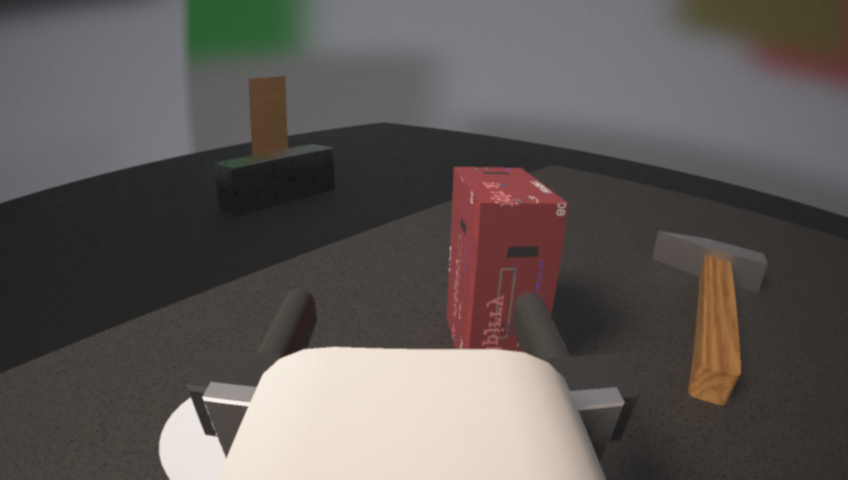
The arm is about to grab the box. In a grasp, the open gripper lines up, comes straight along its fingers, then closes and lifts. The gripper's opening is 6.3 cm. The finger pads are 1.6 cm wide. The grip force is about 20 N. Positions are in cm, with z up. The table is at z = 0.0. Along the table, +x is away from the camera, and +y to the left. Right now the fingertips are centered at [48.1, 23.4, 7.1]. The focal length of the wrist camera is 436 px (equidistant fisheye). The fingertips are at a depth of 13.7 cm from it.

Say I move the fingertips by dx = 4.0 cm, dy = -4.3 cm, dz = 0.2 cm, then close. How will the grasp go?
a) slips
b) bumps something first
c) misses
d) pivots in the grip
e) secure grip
c
